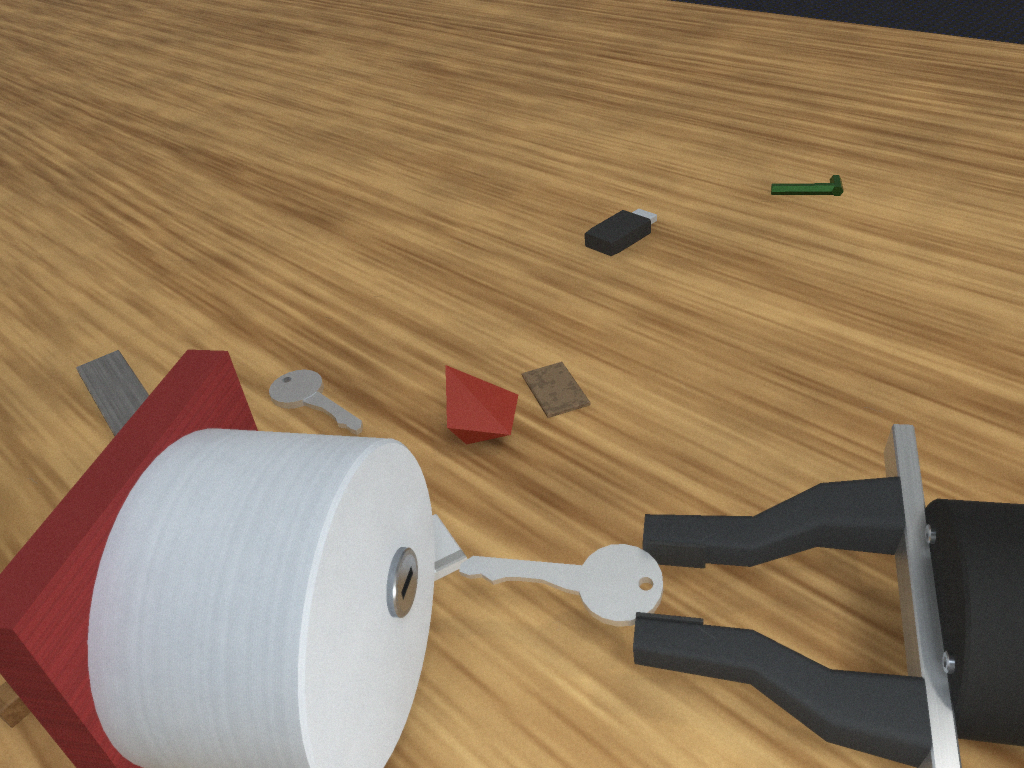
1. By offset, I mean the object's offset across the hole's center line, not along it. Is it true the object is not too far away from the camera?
No

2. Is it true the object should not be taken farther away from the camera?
Yes

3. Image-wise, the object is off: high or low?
High

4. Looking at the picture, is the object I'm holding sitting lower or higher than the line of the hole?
higher

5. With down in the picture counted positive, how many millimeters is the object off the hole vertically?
-4.7 mm
